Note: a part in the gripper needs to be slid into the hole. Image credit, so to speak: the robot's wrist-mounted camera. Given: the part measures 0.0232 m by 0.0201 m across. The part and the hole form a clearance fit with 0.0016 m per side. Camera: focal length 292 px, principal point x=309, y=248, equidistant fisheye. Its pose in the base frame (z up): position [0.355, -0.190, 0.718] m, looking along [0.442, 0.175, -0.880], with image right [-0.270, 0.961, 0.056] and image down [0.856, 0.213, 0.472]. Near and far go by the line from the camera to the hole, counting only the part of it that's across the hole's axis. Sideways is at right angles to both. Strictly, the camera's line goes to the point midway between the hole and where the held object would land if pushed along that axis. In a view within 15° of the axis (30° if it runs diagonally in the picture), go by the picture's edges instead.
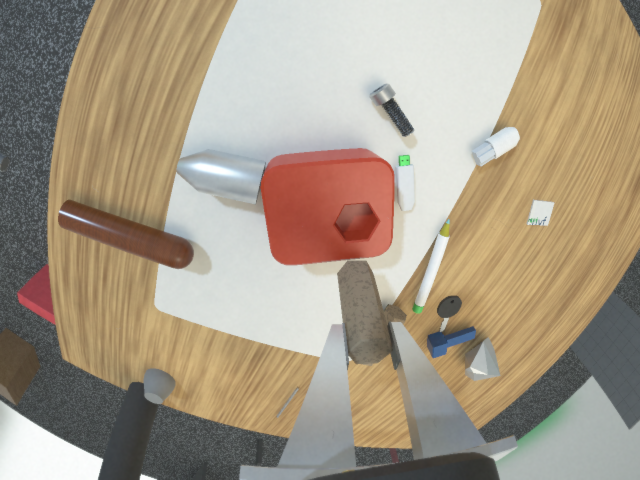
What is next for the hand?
Tilt the part's tail end 5° right and 4° closer to the camera, pivoting on its tip. Turn it 5° counterclockwise, as seen from its tail end. Move the part 12 mm right and 29 mm closer to the camera. Then slide it straight in.
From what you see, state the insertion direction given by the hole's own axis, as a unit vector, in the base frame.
[0.00, 0.00, -1.00]
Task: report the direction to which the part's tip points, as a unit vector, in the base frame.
[-0.11, 0.03, -0.99]
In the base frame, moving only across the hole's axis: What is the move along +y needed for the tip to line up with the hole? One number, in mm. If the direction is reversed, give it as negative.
-9
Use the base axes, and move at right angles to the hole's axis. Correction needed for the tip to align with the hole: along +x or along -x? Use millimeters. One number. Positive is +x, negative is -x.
-30
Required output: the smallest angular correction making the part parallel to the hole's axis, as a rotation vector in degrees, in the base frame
[-2, -6, 0]
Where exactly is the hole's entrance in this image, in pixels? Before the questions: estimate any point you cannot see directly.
x=357, y=223
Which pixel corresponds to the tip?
x=355, y=272
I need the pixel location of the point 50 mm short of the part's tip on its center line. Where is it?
x=367, y=334
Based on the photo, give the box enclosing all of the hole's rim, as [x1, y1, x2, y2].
[335, 204, 377, 241]
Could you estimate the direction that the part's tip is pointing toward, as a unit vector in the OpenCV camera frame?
[0.00, -0.56, 0.83]
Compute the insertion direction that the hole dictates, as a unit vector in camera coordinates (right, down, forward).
[-0.06, -0.47, 0.88]
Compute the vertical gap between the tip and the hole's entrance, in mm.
4 mm
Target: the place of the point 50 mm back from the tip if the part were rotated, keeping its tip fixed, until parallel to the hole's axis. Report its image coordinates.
x=373, y=327
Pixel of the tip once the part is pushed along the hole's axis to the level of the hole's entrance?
x=353, y=268
